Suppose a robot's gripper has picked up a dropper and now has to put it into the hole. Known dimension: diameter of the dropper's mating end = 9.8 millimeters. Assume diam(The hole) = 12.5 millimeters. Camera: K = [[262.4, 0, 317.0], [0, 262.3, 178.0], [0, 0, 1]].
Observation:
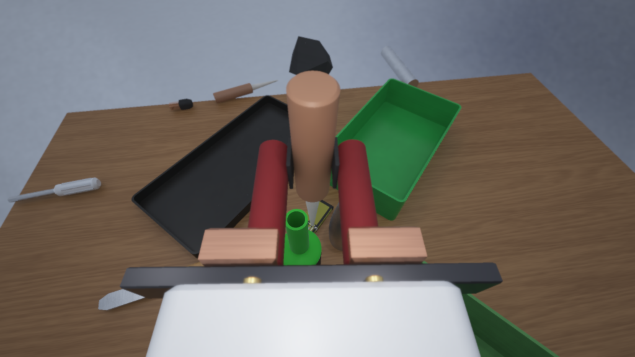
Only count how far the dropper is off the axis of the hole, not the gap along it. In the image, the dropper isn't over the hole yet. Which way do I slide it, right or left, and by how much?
Left, 11 mm
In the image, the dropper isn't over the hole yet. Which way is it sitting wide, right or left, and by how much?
Right, 11 mm
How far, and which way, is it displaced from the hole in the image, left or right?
11 mm right
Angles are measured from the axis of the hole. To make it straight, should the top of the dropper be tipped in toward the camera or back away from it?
It should be tipped 2 degrees back away from the camera.
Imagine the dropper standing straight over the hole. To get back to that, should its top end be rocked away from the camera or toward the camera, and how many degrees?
Away from the camera, 2 degrees.
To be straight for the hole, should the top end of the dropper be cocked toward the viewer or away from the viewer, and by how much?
Away from the viewer, 2°
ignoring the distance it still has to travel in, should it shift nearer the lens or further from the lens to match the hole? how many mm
further from the lens, 7 mm
